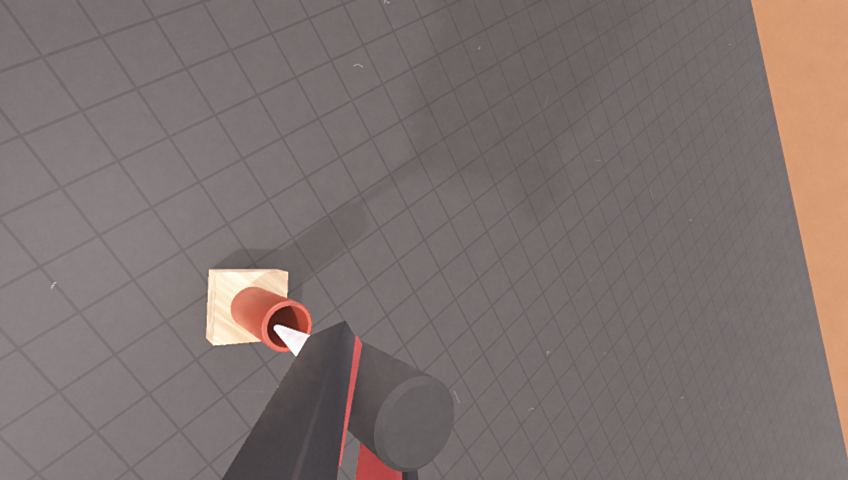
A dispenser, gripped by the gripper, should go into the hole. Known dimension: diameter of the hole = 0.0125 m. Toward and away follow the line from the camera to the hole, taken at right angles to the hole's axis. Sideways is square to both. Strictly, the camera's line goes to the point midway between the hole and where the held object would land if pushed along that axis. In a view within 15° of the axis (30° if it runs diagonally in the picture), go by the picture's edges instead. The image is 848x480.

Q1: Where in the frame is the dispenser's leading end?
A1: [277, 327]
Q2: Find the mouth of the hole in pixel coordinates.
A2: [288, 326]
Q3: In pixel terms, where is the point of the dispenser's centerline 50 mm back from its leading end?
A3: [354, 380]
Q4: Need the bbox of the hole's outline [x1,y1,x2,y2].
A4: [266, 305, 308, 347]
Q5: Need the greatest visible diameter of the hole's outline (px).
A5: 44 px
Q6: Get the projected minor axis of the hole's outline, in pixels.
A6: 39 px
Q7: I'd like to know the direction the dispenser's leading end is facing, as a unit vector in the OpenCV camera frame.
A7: [-0.55, -0.05, 0.83]
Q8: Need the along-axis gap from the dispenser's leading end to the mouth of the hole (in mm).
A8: 6.6 mm
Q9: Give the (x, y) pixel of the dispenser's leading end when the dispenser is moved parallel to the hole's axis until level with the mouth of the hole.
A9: [270, 323]
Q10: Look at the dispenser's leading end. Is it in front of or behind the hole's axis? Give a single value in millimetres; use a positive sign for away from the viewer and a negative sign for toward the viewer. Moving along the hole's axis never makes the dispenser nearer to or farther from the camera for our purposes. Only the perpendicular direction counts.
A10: -5.2
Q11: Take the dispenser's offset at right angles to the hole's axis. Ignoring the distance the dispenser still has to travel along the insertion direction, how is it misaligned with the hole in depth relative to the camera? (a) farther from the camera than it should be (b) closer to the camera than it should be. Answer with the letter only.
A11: b
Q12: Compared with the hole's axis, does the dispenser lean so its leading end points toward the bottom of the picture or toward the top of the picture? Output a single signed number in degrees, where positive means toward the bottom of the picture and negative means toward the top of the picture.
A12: -1
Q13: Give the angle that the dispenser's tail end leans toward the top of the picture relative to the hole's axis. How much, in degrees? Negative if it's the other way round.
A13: -1
